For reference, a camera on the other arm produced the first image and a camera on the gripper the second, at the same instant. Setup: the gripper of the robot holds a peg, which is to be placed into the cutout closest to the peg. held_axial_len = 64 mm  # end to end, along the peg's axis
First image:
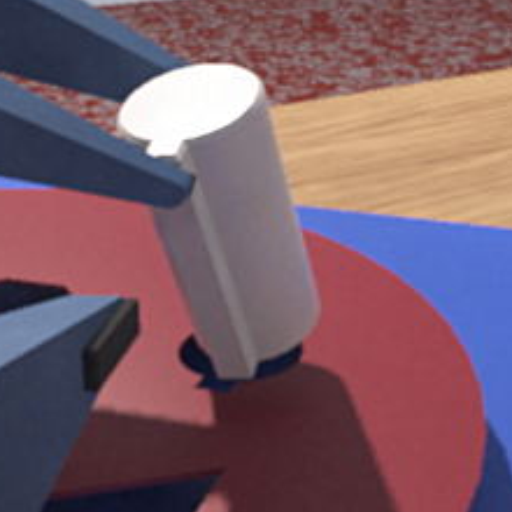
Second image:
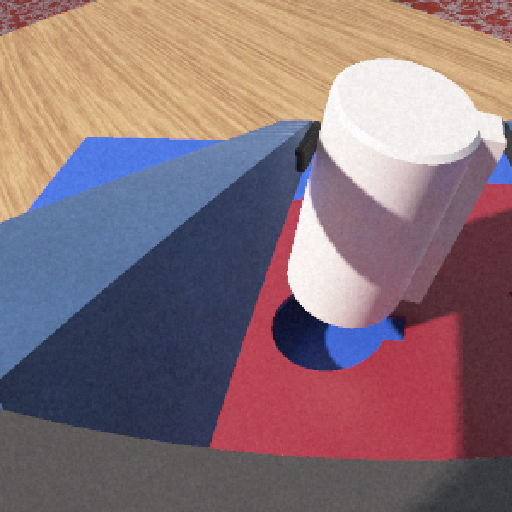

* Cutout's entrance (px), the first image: (240, 349)
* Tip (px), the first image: (258, 320)
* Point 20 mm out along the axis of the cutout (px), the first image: (238, 281)
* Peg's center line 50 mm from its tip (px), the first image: (206, 156)
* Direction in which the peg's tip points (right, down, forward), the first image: [0.17, 0.73, 0.66]
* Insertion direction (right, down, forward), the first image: [-0.02, 0.89, 0.46]
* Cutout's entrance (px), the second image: (328, 323)
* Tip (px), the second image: (345, 279)
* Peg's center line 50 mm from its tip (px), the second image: (391, 152)
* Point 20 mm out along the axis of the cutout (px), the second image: (321, 276)
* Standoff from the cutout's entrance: 12 mm
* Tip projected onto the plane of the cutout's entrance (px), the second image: (348, 307)
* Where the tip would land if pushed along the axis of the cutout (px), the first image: (259, 361)

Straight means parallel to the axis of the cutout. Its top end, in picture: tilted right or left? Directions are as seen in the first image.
left

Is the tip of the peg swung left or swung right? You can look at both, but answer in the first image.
It's swung right.

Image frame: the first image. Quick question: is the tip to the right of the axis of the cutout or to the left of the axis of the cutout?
Right

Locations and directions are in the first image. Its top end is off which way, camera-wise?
Toward the camera.

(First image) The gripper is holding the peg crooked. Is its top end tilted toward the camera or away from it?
toward

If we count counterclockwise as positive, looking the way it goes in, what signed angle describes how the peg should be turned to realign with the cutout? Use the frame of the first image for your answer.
-3°

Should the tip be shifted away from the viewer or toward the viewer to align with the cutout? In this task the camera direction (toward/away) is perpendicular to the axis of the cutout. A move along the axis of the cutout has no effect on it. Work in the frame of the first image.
Away
